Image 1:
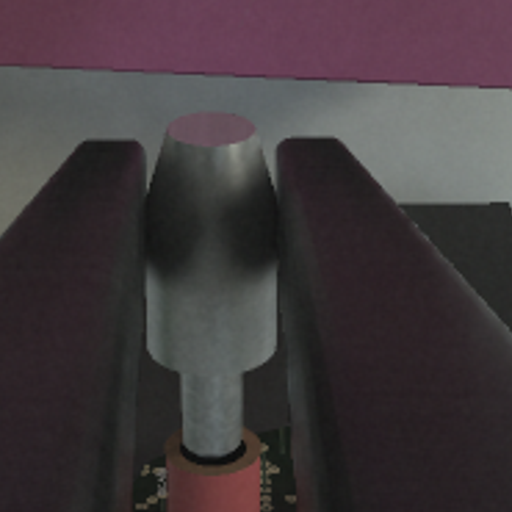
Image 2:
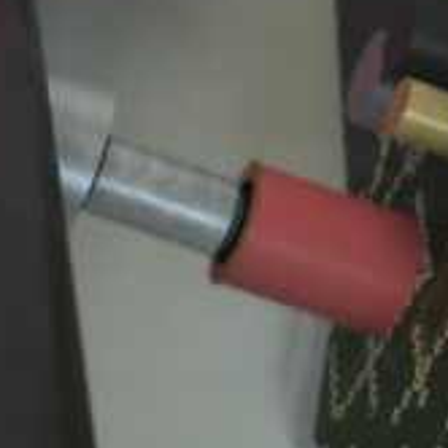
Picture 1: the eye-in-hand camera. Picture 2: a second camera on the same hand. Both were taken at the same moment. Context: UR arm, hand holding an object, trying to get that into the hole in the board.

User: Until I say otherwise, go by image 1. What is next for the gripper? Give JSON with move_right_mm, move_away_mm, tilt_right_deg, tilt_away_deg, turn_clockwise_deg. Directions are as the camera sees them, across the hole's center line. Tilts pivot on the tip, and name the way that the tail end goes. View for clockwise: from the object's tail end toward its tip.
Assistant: {"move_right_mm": 0.1, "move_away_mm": 0.0, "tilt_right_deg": 0, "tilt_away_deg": 0, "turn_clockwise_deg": 0}
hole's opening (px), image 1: (212, 448)
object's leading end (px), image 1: (211, 446)
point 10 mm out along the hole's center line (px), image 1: (212, 354)
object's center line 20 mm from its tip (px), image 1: (211, 254)
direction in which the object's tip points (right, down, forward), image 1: [0.00, 0.92, 0.39]
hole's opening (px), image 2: (235, 221)
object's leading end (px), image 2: (232, 222)
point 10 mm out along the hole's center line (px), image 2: (99, 174)
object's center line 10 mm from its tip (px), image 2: (96, 173)
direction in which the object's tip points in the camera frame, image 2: [0.91, 0.36, 0.19]
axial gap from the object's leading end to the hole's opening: 0.2 mm
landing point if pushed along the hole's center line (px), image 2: (235, 223)
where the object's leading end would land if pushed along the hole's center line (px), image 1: (211, 448)
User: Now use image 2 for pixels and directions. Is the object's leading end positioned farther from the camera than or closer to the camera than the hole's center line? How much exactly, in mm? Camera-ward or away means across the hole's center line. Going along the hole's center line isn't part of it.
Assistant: 0.1 mm farther
